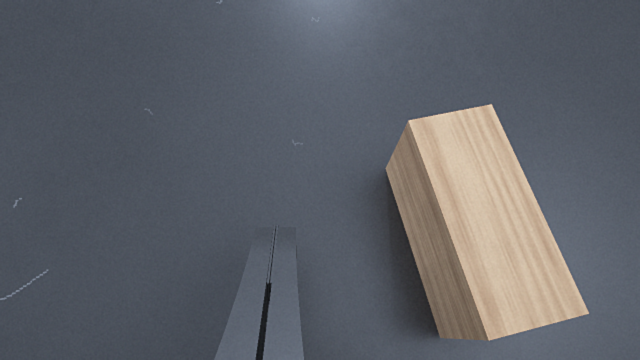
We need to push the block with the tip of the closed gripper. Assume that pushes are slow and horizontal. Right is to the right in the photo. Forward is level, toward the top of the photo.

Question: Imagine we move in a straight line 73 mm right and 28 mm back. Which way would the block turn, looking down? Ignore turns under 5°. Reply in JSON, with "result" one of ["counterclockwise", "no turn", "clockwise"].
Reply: {"result": "counterclockwise"}

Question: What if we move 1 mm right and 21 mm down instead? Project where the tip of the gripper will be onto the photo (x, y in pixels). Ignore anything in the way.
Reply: (282, 248)

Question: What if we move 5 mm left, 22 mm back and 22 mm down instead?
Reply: (265, 308)

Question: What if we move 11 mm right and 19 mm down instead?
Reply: (309, 247)
